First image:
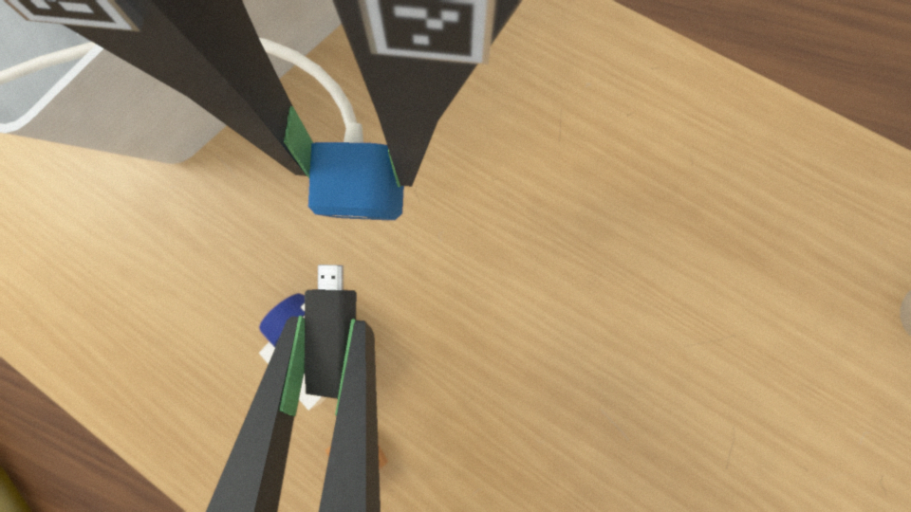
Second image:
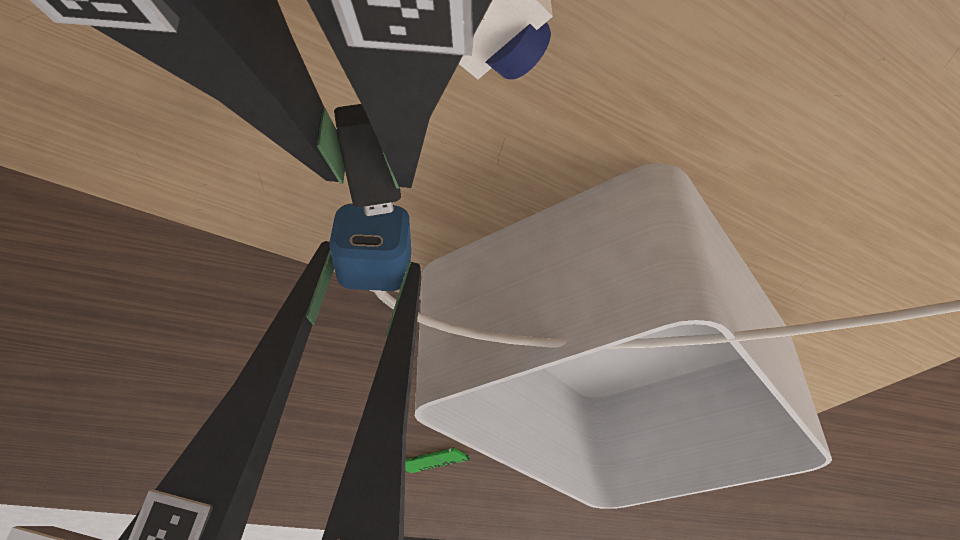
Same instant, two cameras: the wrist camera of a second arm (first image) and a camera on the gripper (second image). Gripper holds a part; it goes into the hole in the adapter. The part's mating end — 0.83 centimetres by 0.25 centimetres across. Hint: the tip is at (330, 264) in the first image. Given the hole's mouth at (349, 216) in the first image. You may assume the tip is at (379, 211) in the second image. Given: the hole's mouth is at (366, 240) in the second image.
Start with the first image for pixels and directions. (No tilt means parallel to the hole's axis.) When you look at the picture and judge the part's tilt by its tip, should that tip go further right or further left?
The tip should go further right.

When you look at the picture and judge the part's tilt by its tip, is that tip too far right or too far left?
The tip is too far left.

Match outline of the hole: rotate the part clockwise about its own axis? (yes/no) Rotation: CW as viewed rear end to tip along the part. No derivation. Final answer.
Yes

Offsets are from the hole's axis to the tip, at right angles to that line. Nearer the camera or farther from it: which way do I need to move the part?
Nearer the camera.

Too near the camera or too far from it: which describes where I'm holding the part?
Too far from it.

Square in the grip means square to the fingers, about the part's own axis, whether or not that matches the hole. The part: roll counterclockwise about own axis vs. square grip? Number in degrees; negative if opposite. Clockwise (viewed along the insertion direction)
16.9

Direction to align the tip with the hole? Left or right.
Right

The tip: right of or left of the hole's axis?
Left
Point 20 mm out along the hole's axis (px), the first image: (345, 288)
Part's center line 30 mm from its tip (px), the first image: (330, 372)
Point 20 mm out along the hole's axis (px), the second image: (359, 197)
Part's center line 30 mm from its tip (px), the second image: (364, 132)
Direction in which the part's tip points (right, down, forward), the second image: [-0.01, 0.58, 0.81]
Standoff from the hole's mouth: 13.7 mm
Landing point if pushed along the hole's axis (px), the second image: (382, 240)
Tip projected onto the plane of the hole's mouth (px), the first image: (333, 215)
